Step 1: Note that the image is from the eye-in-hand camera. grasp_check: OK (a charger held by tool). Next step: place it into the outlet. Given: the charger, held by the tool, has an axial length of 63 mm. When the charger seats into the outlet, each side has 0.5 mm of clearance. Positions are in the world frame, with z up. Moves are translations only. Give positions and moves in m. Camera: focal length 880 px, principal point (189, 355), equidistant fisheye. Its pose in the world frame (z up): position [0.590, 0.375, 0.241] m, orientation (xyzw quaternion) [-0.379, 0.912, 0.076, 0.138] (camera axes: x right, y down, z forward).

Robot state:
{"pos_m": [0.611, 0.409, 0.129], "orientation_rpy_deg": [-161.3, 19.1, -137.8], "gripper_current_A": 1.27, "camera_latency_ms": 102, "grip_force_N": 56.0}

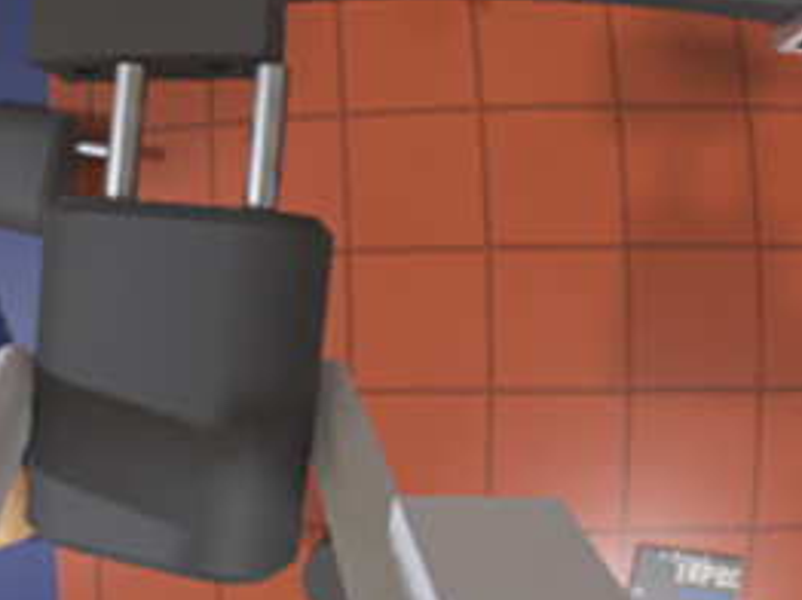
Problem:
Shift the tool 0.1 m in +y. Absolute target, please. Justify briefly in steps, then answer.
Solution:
Now at [0.611, 0.409, 0.129]
Move by [0.000, 0.100, 0.000]
x: 0.611 + 0.000 = 0.611
y: 0.409 + 0.100 = 0.509
z: 0.129 + 0.000 = 0.129
Answer: [0.611, 0.509, 0.129]
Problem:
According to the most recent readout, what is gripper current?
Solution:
1.27 A
